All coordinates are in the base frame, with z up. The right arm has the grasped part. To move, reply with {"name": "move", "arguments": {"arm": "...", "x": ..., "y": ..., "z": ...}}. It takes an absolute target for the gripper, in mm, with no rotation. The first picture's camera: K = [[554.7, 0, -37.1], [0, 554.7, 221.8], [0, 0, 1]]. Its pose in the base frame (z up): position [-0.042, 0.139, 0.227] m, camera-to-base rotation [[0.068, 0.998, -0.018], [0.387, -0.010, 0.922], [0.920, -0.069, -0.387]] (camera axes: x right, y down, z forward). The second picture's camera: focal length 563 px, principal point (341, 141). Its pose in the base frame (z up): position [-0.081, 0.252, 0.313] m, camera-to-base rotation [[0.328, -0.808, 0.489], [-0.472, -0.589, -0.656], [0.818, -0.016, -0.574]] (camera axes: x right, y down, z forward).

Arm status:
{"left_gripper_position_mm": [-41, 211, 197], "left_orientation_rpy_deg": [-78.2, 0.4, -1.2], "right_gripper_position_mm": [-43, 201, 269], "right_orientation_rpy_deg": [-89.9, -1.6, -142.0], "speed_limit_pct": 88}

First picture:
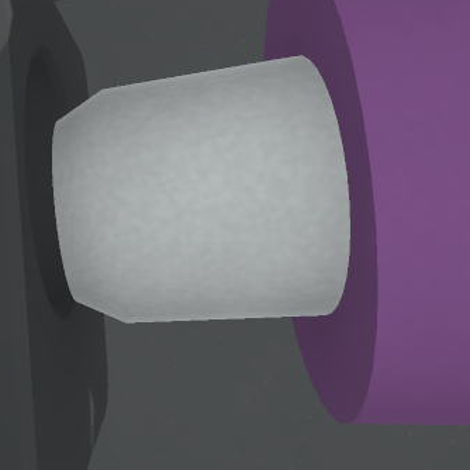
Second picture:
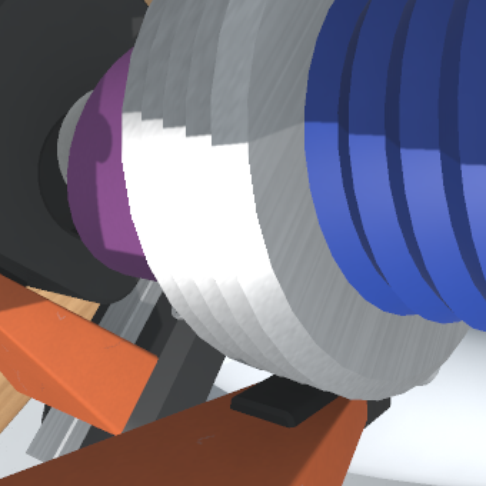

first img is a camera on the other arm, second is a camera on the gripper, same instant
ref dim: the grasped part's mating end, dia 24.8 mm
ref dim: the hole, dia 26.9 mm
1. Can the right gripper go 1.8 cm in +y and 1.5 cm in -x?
{"name": "move", "arguments": {"arm": "right", "x": -58, "y": 219, "z": 269}}
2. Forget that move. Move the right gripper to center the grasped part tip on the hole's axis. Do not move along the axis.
{"name": "move", "arguments": {"arm": "right", "x": -46, "y": 198, "z": 269}}
